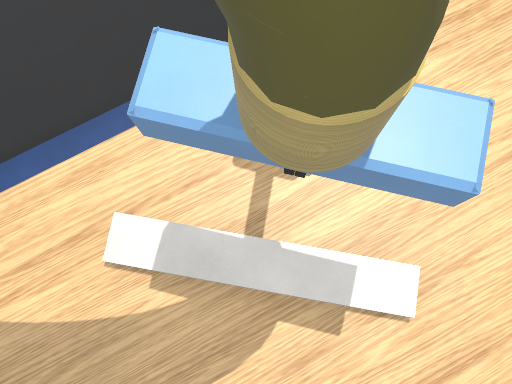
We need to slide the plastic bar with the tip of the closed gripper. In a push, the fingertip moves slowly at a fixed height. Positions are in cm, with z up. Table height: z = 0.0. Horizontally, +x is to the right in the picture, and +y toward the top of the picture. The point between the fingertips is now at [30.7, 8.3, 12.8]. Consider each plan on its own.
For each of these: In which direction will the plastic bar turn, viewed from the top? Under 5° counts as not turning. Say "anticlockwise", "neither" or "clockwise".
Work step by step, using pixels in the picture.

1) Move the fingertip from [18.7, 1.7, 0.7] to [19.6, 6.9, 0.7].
Center of mass: [260, 264]
Path: [134, 292] to [149, 227]
Looking along the push, its line passes 9.4 cm left of the center of mass.
Pushing on the left turns it clockwise.
Answer: clockwise

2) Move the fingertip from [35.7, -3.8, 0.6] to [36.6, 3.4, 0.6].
Center of mass: [260, 264]
Path: [353, 364] to [361, 269]
Looking along the push, its line passes 8.0 cm right of the center of mass.
Pushing on the right turns it counterclockwise.
Answer: anticlockwise

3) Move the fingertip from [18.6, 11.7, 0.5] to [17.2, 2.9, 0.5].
Center of mass: [260, 264]
Path: [140, 171] to [118, 276]
Looking along the push, its line passes 11.1 cm right of the center of mass.
Pushing on the right turns it counterclockwise.
Answer: anticlockwise

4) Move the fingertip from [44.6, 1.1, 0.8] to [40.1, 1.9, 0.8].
Center of mass: [260, 264]
Path: [464, 300] to [406, 289]
Looking along the push, its line passes 0.1 cm right of the center of mass.
That leaves almost no lever to turn it.
Answer: neither
